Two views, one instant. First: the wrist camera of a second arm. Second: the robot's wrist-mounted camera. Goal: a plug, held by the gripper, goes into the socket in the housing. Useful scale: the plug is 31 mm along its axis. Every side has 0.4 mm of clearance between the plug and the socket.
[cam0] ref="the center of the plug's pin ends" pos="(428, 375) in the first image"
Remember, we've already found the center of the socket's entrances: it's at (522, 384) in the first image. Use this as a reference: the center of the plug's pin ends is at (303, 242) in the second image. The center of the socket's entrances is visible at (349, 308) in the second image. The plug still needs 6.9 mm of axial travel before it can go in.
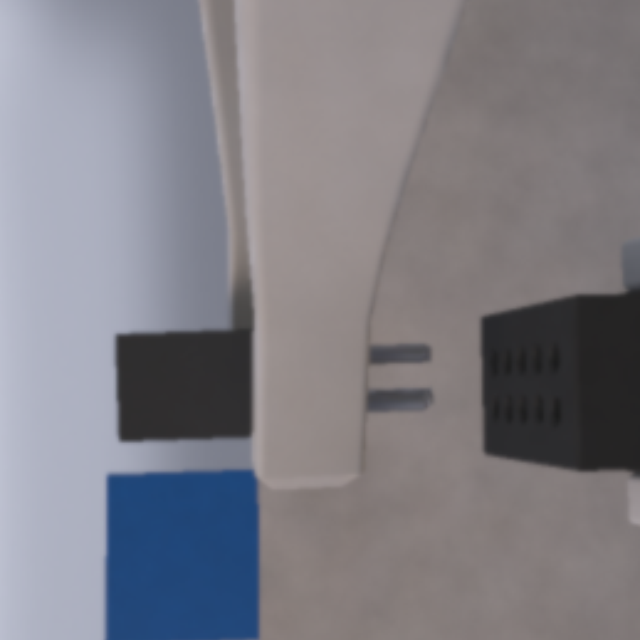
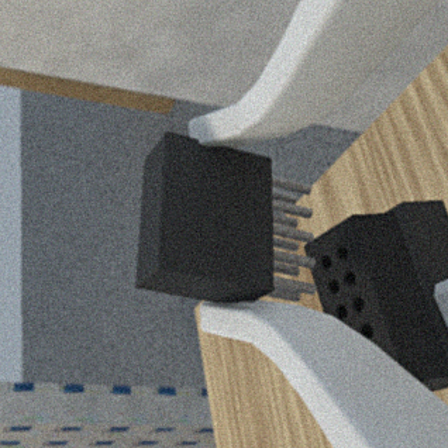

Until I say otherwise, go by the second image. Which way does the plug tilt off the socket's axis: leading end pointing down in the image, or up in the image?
Down
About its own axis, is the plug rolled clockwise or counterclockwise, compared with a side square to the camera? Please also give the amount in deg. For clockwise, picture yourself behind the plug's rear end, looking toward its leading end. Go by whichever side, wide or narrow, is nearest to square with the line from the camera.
27° counterclockwise
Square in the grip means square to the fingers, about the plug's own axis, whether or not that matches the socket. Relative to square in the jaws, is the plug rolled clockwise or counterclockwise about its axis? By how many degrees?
20° counterclockwise
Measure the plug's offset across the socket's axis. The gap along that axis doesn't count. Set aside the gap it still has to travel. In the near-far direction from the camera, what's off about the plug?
It's too far from the camera.
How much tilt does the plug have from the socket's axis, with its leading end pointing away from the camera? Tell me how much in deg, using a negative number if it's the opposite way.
-5
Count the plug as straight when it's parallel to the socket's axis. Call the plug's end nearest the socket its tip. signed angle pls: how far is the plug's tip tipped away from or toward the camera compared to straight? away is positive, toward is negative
-5°
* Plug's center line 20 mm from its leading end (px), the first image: (251, 381)
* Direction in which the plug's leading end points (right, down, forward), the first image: [1.00, -0.03, 0.01]
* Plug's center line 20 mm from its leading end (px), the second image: (208, 221)
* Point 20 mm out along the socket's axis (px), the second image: (260, 319)
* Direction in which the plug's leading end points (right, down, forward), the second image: [0.94, 0.21, 0.27]
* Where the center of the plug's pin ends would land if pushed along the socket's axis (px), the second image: (332, 240)
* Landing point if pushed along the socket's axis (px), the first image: (486, 374)
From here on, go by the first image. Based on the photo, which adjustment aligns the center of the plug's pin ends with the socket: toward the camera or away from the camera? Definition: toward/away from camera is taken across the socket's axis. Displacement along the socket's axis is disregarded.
Toward
